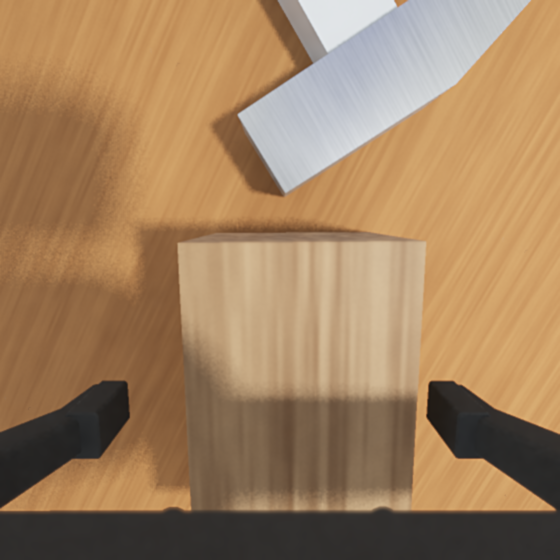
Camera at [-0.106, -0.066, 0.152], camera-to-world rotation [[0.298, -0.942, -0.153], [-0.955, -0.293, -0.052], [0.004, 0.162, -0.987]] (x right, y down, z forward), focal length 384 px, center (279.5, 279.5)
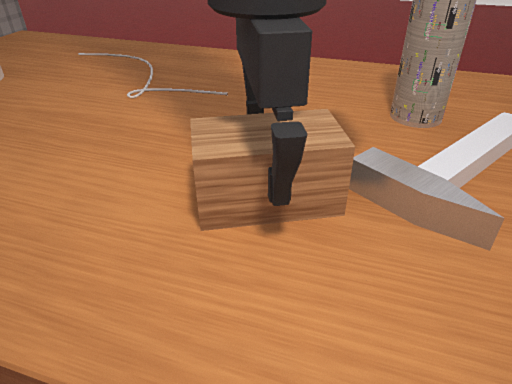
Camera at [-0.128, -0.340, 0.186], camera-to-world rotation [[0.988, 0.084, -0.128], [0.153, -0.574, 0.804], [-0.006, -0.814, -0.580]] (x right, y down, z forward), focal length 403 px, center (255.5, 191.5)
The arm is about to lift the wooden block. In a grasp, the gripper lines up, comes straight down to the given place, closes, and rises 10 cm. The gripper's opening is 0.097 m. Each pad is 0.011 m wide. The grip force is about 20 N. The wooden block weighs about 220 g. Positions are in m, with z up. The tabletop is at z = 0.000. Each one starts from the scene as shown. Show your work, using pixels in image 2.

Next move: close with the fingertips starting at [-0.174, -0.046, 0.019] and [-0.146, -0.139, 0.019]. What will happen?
Open fingertips: [256, 148] and [278, 221]
Their height above the table: 0.019 m
Way in: clear.
The fingers overlap it by 0.038 m from their tips.
Width at the pads: 0.060 m
Once gripped, the pads press on it head-on.
Weight: about 220 g
Center of mass: [267, 167], 0.002 m horizontally from the middle of where it's gripped
The pads can hold that.
Answer: It's held firmly, and lifts cleanly.

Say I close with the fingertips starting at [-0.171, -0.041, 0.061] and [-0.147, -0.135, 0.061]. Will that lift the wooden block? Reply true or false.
Open fingertips: [260, 99] and [278, 163]
Their height above the table: 0.061 m
Way in: clear.
Between the pads: nothing. They close 0.003 m short of it.
Answer: false
